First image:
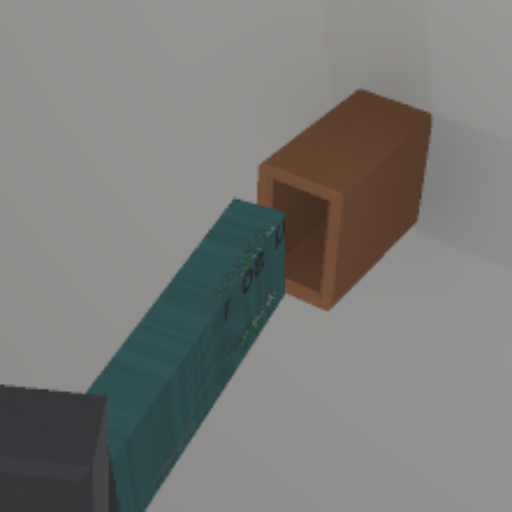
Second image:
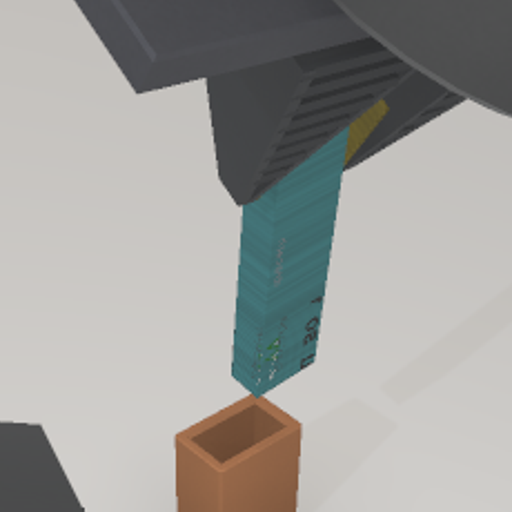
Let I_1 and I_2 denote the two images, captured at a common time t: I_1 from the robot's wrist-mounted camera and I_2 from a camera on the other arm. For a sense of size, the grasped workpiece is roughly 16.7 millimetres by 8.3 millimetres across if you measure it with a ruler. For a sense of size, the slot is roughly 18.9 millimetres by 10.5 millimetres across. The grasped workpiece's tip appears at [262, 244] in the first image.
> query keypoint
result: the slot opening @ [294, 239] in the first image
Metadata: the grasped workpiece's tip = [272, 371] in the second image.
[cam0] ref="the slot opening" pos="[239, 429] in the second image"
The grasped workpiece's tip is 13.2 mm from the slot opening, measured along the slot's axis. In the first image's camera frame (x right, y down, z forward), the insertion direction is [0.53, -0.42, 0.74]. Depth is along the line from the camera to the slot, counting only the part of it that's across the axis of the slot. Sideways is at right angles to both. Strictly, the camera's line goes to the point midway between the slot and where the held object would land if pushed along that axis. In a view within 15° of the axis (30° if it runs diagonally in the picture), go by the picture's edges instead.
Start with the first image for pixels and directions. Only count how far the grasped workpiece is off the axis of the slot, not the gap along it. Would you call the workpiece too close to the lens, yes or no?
Yes

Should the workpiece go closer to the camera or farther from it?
Farther

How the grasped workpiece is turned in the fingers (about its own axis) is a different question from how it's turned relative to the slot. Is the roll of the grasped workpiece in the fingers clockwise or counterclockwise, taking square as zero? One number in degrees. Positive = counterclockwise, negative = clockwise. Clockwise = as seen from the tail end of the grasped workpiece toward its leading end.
1

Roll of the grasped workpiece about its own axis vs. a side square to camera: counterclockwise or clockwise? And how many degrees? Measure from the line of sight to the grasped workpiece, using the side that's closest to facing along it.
Counterclockwise, 26°

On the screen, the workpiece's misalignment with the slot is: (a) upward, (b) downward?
(a) upward

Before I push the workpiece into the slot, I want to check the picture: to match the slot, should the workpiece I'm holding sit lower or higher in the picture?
lower

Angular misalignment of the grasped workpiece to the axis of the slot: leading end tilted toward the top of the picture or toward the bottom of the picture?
Up

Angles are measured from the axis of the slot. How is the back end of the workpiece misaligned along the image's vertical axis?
Tilted down
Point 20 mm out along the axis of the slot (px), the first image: [225, 300]
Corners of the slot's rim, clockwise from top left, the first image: [270, 181], [325, 203], [317, 295], [265, 273]
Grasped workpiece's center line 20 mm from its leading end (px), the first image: [203, 328]
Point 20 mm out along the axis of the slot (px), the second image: [240, 355]
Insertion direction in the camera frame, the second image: [-0.01, 0.80, 0.61]
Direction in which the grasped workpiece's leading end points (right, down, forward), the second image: [-0.05, 0.67, 0.74]
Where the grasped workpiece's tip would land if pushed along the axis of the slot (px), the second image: [270, 419]
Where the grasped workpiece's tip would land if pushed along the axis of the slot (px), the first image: [307, 205]

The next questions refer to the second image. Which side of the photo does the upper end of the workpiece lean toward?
The right.

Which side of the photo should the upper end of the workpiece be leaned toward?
The left.
